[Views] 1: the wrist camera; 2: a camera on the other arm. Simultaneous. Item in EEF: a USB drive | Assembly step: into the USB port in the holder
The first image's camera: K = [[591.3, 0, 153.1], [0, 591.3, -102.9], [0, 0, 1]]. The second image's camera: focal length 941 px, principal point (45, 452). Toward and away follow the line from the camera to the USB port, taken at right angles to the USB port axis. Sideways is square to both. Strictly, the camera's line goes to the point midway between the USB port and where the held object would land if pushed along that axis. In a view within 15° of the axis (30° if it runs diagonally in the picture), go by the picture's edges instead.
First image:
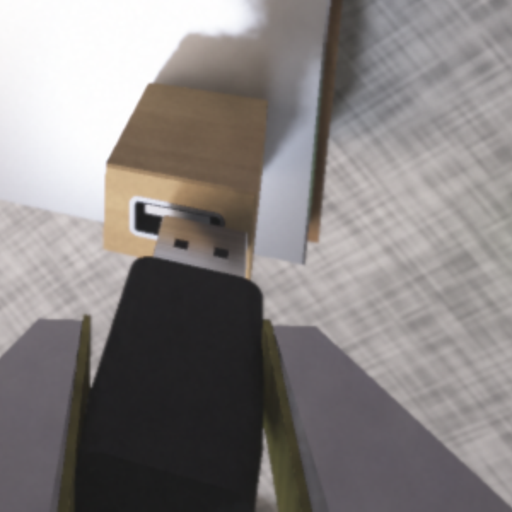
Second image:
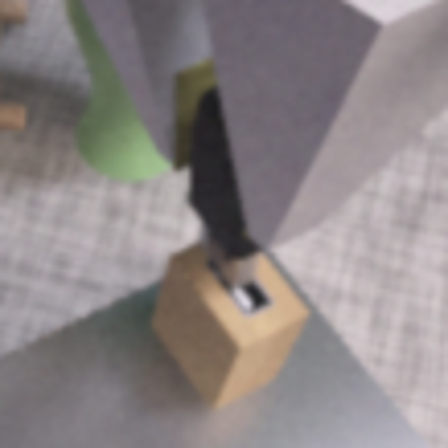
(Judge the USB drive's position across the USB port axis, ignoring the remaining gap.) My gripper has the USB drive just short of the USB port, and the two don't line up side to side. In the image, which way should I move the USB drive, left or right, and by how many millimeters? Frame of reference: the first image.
Left, 4.2 mm
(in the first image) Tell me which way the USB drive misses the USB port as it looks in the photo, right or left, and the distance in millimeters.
Right, 4.2 millimeters
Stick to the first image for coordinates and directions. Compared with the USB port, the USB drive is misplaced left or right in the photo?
Right
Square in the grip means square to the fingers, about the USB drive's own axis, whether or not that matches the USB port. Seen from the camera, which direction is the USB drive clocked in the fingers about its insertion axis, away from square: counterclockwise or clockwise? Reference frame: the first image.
clockwise
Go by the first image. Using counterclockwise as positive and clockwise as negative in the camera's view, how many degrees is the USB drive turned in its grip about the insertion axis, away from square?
-4.2°
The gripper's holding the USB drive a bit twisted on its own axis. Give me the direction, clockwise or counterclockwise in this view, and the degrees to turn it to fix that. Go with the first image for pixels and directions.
Counterclockwise, 4.2°
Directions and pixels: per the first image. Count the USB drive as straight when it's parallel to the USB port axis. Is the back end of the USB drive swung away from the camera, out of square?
No
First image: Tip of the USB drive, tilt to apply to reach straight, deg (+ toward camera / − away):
7.1°
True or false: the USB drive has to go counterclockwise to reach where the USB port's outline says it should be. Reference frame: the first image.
True.
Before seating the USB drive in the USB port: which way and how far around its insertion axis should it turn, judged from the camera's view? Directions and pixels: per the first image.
counterclockwise 2.7°
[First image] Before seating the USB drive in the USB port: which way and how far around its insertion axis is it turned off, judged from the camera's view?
clockwise 2.7°
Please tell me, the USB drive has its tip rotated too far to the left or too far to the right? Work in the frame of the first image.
Too far to the left.
